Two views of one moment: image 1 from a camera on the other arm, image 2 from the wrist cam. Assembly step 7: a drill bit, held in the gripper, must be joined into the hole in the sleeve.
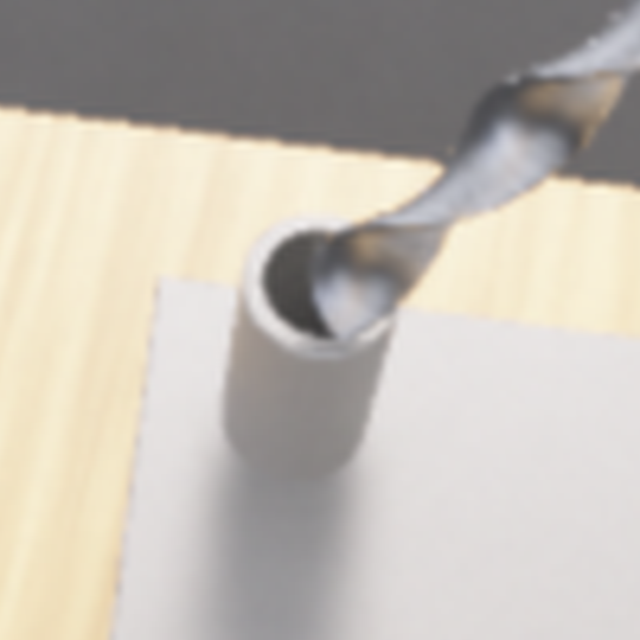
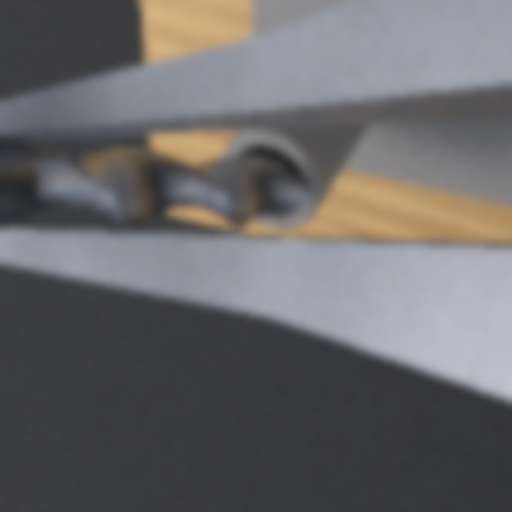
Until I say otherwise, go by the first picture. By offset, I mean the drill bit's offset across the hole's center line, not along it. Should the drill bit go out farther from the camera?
Yes
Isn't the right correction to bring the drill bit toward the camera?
No
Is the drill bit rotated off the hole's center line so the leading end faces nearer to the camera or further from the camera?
nearer
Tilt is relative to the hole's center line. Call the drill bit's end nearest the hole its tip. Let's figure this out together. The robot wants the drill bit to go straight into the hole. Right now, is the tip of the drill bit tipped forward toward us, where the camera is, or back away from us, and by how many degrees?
Forward toward us, 19 degrees.
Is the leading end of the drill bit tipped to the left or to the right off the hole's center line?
left
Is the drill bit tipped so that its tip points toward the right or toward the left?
Its tip points toward the left.
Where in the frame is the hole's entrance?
[322, 282]
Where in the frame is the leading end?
[332, 298]
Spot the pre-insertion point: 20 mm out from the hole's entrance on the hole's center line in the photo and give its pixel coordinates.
[345, 177]
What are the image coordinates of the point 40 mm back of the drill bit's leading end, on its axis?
[621, 45]
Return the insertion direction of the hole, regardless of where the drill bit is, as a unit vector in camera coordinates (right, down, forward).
[-0.02, 0.52, 0.85]
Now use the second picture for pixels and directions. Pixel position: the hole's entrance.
[269, 181]
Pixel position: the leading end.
[282, 194]
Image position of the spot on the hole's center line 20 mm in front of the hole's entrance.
[211, 265]
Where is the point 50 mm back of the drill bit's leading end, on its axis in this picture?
[44, 185]
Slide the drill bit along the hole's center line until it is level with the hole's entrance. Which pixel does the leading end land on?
[291, 181]
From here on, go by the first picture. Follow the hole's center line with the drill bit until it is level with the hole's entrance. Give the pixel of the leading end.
[328, 314]
